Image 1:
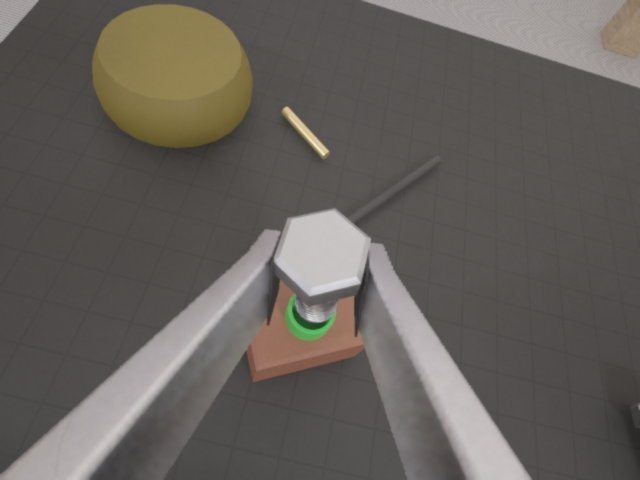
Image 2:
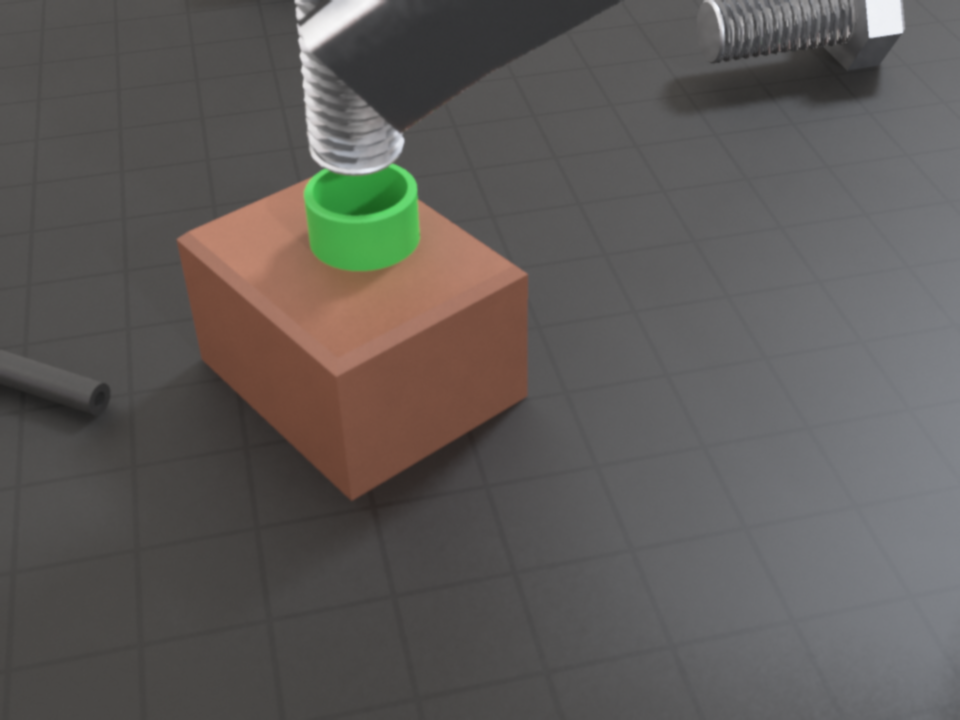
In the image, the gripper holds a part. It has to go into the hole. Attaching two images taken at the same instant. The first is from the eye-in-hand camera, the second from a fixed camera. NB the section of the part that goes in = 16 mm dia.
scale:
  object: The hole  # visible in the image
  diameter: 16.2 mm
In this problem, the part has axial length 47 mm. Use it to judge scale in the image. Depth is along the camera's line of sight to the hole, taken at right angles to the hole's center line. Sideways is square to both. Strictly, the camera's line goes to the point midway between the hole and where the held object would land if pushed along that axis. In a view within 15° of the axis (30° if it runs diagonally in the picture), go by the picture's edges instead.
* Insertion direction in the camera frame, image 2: [0.02, 0.76, 0.65]
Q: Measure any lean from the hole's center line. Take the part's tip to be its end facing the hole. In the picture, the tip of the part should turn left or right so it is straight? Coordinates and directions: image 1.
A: left
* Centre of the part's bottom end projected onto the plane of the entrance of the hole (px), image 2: (360, 188)
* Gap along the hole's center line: 8.1 mm
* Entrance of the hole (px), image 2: (360, 188)
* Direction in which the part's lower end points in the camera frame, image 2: [-0.03, 0.67, 0.74]
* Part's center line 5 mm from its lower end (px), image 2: (354, 123)
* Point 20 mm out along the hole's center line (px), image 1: (321, 292)
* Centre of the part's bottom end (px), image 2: (356, 147)
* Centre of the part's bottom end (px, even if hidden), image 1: (315, 303)
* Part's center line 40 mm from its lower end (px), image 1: (322, 257)
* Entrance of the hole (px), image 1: (312, 309)
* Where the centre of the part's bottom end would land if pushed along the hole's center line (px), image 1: (312, 309)
